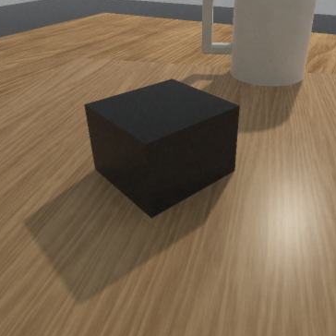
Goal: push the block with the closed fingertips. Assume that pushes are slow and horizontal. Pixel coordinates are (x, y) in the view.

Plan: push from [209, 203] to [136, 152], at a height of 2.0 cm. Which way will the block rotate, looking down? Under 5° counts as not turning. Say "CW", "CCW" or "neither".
CW
